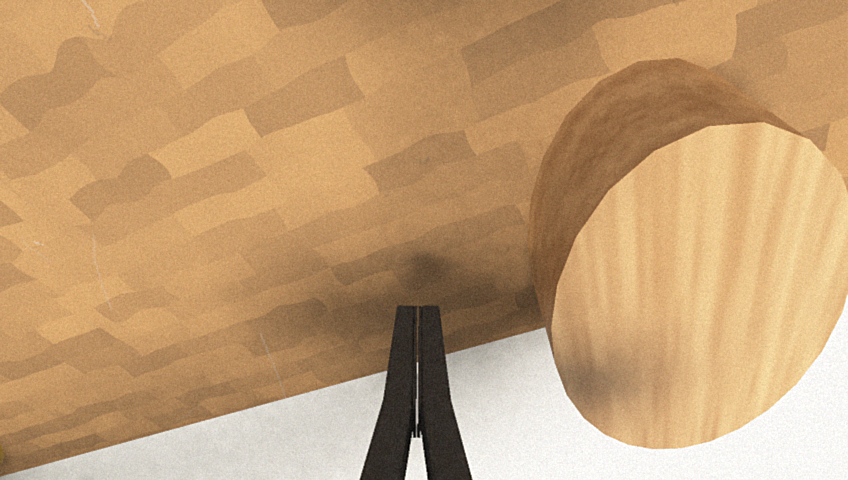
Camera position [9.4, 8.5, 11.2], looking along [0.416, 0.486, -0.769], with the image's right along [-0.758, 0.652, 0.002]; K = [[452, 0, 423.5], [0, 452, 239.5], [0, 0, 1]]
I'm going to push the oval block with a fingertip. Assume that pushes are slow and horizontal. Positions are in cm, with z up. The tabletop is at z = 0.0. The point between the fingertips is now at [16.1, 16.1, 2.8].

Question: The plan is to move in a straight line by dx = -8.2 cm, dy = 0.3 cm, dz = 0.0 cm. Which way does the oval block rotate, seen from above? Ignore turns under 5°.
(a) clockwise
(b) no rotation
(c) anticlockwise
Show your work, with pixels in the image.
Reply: The push goes from [417, 324] to [712, 169].
In the image, it goes mostly right.
The center of mass is at [663, 292]. Projected to the push's height, it's at [678, 318].
The push's line passes above the center of mass.
Pushing right, above the center of mass, turns it clockwise.
Answer: a

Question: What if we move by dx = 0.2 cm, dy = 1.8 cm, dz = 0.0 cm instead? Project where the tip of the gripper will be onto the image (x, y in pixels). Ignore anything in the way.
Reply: [453, 355]

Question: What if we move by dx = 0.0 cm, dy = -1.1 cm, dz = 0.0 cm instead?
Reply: [391, 305]

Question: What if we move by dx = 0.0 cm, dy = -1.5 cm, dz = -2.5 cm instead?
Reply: [387, 238]

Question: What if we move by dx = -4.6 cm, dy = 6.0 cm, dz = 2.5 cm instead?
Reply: [692, 434]
